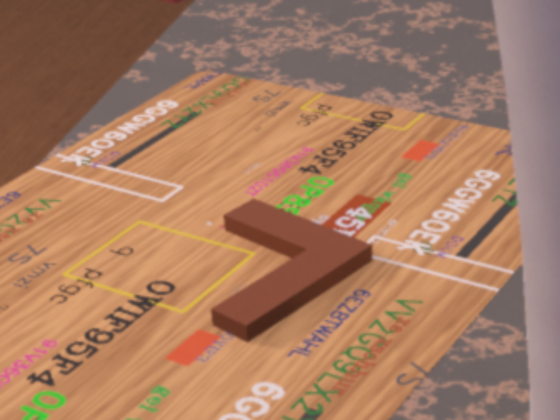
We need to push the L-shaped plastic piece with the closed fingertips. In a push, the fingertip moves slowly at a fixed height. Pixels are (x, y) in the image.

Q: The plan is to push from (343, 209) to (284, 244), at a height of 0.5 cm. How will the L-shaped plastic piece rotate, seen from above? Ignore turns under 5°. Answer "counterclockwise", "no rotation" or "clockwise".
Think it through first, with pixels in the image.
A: In the image, it goes mostly left.
The center of mass is at (288, 261).
The push's line passes above the center of mass.
Pushing left, above the center of mass, turns it counterclockwise.
Answer: counterclockwise
